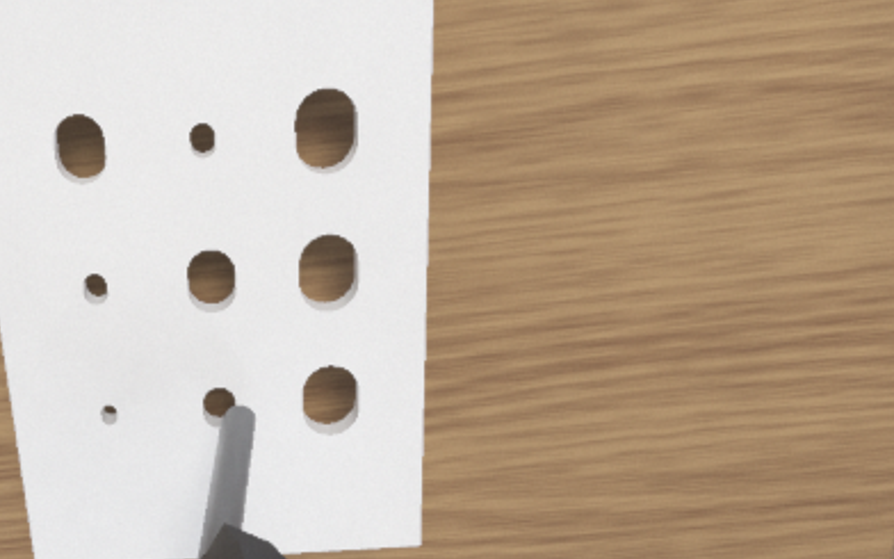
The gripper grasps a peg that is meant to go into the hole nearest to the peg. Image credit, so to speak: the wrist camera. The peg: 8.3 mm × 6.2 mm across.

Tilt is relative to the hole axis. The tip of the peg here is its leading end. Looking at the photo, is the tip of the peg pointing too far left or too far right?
It's pointing too far right.
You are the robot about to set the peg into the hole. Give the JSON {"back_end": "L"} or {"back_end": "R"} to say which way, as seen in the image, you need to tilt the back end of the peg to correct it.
{"back_end": "R"}
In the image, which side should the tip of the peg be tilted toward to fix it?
Left
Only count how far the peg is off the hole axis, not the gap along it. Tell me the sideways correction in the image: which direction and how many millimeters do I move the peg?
Left, 3.6 mm
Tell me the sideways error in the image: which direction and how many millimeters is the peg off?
Right, 3.6 mm
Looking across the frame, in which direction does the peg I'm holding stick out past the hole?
To the right.
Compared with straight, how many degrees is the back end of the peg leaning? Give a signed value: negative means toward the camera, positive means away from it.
+9.7°
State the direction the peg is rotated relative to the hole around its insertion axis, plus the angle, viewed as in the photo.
clockwise, 30.5°
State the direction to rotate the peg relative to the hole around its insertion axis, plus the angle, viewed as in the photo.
counterclockwise, 30.5°
